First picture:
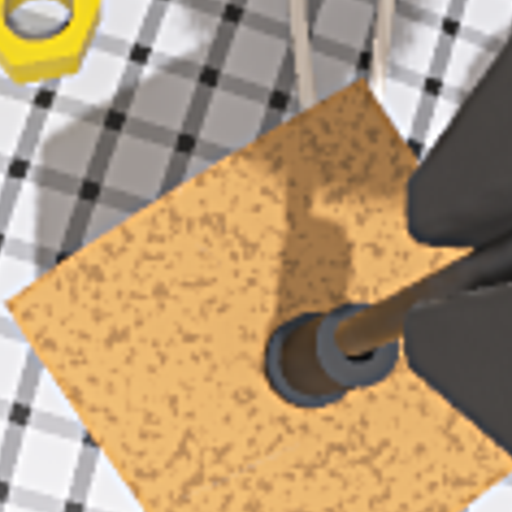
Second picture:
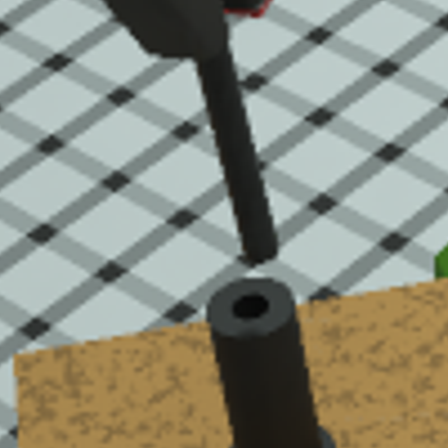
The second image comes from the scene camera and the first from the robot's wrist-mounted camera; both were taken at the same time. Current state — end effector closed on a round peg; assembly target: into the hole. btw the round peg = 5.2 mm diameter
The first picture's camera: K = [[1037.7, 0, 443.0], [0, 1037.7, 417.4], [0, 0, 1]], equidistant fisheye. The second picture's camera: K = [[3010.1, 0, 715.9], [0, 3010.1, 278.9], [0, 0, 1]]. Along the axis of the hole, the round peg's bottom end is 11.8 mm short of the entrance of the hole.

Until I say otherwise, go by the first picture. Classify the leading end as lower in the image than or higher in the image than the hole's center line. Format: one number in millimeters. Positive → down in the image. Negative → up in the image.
0
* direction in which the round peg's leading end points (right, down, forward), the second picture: [0.08, 0.72, 0.69]
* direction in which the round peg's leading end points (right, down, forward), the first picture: [-0.35, 0.05, 0.93]
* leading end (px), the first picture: (353, 337)
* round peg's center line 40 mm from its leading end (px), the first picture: (462, 285)
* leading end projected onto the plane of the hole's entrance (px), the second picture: (274, 312)
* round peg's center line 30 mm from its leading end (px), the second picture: (220, 87)
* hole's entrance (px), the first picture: (358, 344)

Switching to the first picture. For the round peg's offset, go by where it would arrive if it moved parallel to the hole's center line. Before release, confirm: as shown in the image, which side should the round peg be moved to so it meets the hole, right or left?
Right

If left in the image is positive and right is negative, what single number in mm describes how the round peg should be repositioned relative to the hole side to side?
-4 mm
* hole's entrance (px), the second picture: (250, 306)
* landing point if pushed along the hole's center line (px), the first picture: (333, 344)

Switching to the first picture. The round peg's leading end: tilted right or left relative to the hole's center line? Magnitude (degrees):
left, 1°
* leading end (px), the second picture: (262, 251)
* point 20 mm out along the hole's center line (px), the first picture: (398, 331)
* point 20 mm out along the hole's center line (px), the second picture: (228, 201)
